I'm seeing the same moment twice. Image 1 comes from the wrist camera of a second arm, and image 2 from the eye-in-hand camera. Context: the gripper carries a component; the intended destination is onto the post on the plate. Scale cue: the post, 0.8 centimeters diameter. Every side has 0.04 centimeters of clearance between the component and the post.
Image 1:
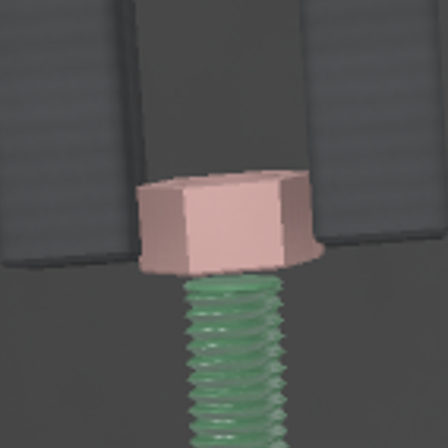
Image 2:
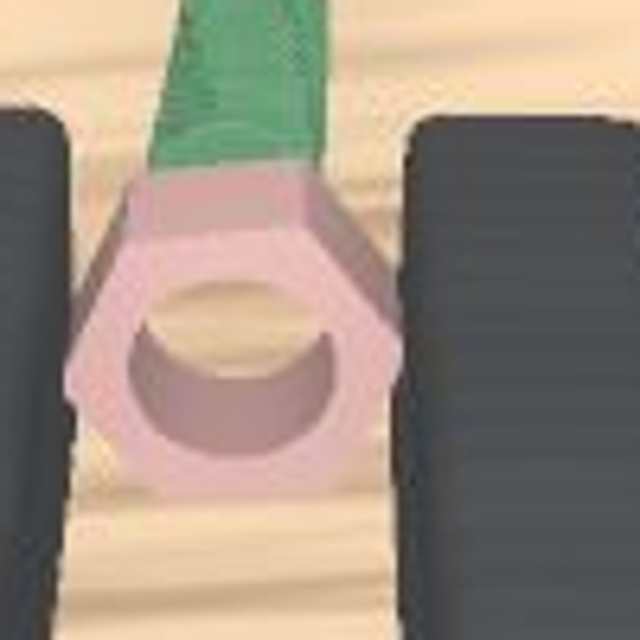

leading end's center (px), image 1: (232, 265)
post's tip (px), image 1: (233, 280)
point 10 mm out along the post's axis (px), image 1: (228, 151)
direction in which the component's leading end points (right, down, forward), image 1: [0.08, 0.96, 0.25]
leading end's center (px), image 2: (235, 292)
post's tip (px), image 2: (230, 203)
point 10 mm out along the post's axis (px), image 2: (216, 315)
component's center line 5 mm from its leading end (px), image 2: (233, 349)
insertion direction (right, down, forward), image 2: [0.07, -0.43, 0.90]
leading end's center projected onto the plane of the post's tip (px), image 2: (236, 283)
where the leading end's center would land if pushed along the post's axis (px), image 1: (232, 275)
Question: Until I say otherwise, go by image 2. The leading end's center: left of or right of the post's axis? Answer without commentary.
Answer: right
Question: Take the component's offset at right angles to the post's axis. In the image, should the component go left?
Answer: Yes
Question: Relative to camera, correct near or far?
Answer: Near
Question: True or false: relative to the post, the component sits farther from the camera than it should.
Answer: True
